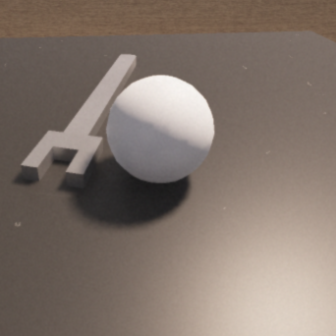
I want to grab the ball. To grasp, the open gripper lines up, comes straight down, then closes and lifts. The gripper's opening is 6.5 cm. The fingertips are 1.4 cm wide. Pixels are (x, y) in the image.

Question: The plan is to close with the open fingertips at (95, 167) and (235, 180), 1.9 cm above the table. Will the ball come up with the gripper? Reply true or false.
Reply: false
